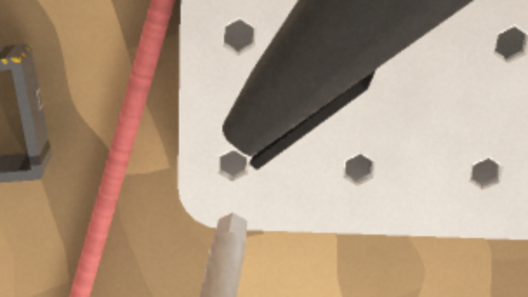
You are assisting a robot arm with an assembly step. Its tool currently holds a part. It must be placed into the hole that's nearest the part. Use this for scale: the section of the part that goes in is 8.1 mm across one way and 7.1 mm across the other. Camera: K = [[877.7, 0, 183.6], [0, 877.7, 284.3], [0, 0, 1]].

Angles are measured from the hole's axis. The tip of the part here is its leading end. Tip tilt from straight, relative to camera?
4.3° toward the camera.
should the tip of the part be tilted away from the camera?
yes
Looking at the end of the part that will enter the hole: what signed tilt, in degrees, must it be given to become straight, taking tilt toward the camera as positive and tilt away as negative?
-4.3°
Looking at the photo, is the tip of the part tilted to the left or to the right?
To the right.
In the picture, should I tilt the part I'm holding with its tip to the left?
Yes
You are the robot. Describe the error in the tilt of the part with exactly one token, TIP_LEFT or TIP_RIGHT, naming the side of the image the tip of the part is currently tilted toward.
TIP_RIGHT
